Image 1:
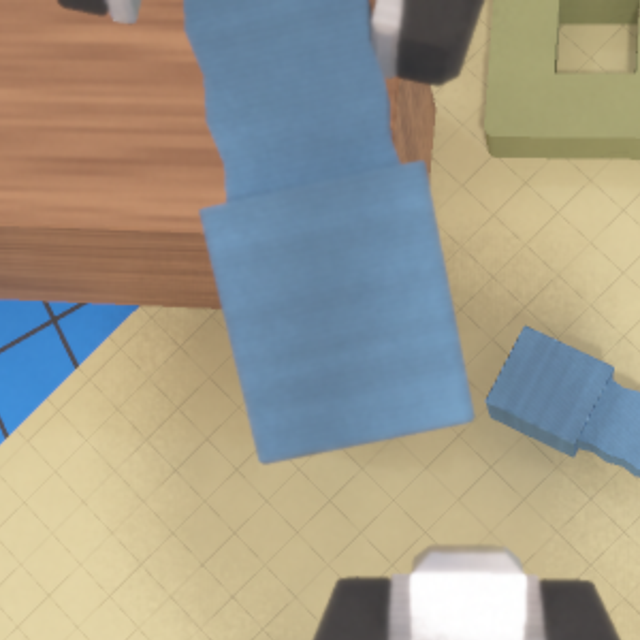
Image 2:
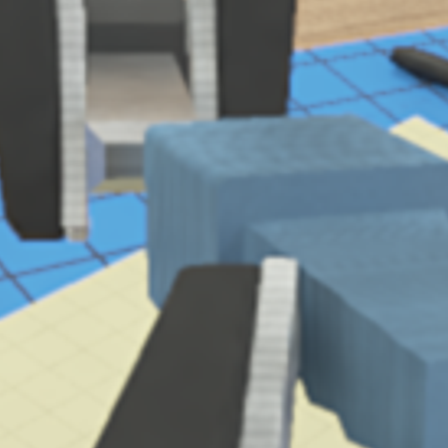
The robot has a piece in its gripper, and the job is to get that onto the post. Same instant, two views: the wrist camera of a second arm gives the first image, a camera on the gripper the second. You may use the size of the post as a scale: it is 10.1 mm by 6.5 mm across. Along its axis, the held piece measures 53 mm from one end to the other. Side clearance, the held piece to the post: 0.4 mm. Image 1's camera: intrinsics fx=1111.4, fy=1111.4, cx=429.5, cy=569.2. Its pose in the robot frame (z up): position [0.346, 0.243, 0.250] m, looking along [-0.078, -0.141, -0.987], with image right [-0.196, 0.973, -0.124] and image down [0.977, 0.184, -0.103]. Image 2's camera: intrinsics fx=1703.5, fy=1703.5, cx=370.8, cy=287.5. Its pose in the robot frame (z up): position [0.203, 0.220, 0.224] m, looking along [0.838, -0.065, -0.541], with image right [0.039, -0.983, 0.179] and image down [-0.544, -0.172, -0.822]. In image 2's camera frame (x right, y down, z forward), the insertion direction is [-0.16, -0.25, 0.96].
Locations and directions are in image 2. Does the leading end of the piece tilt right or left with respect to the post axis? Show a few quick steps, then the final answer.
Leading end at (255, 208)
30 mm back along its center line: (386, 304)
If it were straight, that would be at (295, 297)
The difference has a component of 92.1 px right
At about 14.56 px/mm, that's 92.1 / 14.56 = 6.3 mm
Its back end leans asin(6.3 / 30) = 12° that way, so its leading end points left
Answer: Left
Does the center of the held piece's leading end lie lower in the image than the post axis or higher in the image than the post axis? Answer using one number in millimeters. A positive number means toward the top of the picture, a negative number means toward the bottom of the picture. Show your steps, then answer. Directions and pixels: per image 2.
Leading end at (255, 208), post at (143, 160)
Gap along the axis ≈ 10.1 mm
Pushed straight on, it lands at (244, 185)
Its miss has a component of 28.1 px toward the bottom of the picture
Scale that way ≈ 11.02 px/mm
Offset = 28.1 / 11.02 = 2.5 mm
Answer: -2.5
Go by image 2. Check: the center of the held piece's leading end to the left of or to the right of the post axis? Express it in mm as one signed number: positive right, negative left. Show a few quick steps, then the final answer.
Leading end at (255, 208), post at (143, 160)
Gap along the axis ≈ 10.1 mm
Pushed straight on, it lands at (244, 185)
Its miss has a component of 100.4 px right
Scale that way ≈ 11.22 px/mm
Offset = 100.4 / 11.22 = 8.9 mm
Answer: 8.9
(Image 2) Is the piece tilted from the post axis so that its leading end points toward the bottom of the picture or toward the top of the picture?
Up
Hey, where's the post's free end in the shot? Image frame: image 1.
(467, 549)
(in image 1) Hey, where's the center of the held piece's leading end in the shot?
(371, 435)
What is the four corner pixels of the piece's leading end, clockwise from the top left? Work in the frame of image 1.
(257, 466), (282, 446), (471, 407), (475, 421)
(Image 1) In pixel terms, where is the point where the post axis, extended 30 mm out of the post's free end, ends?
(474, 207)
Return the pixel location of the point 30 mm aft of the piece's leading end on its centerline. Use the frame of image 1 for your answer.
(297, 94)
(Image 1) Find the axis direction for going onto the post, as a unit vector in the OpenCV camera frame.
[-0.01, 0.97, 0.25]
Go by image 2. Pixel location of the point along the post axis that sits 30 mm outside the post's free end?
(155, 233)
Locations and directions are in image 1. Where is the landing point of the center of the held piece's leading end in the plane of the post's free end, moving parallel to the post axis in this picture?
(372, 542)
